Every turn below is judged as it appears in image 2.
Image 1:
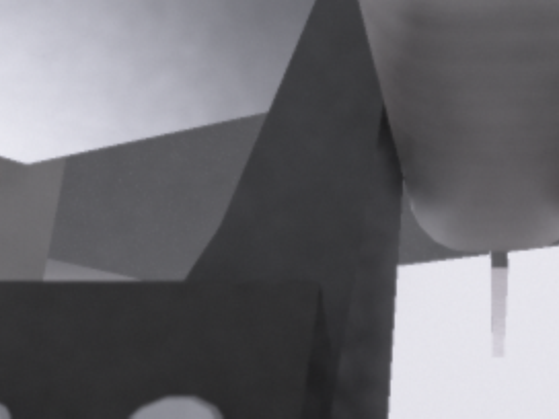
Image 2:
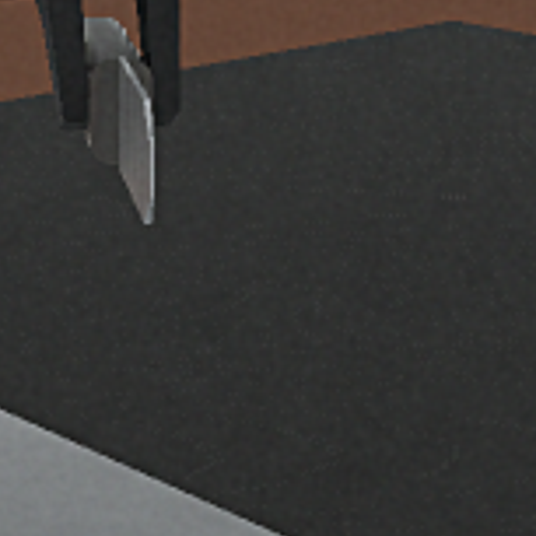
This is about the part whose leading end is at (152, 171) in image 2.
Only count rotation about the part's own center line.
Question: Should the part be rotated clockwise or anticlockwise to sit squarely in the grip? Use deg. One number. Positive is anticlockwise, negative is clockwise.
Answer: 2

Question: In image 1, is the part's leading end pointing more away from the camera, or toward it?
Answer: Away
